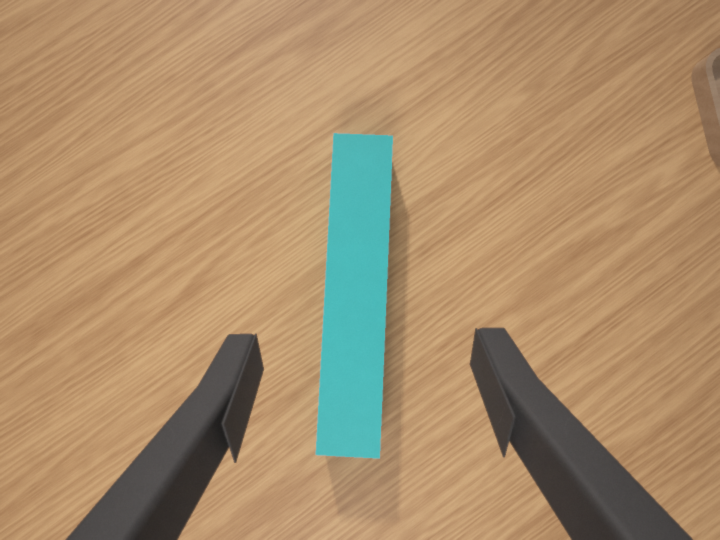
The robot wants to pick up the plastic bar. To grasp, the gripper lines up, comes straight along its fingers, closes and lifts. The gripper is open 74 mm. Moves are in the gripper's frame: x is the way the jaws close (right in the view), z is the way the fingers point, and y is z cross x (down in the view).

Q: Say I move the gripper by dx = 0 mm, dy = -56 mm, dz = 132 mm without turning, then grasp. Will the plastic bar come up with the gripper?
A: No.

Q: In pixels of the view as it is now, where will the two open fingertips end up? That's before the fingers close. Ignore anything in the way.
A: (296, 122) and (423, 118)

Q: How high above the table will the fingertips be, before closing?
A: 54 mm
